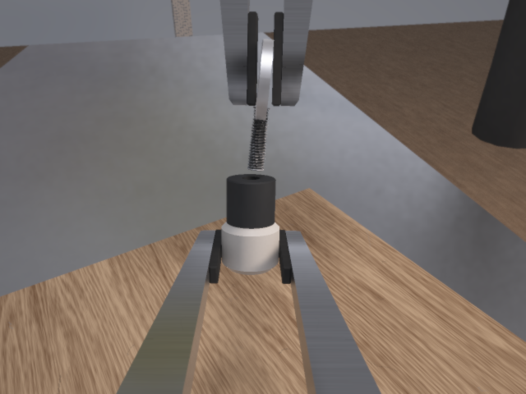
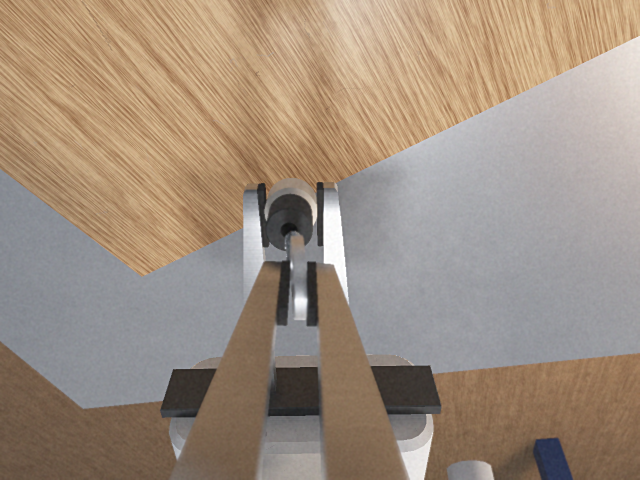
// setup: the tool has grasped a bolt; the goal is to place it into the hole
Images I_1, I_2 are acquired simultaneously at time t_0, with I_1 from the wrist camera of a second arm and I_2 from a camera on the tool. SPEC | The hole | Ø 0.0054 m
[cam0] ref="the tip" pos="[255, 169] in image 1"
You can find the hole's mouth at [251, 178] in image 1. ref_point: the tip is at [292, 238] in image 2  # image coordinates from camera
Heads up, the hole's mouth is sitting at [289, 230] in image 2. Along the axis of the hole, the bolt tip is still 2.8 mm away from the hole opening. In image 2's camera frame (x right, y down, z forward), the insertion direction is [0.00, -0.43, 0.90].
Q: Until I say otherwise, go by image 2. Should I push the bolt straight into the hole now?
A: No. Tilt the bolt's back end 5 degrees left, pivoting on its tip. Shift the bolt 1.4 mm left and 1.2 mm closer to the camera. Then slide it straight in.
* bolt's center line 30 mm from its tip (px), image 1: [266, 60]
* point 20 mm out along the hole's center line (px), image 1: [251, 108]
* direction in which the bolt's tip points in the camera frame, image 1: [-0.10, 0.97, 0.24]
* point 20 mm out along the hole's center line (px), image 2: [286, 260]
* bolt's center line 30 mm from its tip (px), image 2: [299, 287]
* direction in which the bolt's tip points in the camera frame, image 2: [-0.08, -0.43, 0.90]
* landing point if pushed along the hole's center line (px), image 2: [293, 234]
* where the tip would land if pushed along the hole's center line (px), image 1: [255, 179]
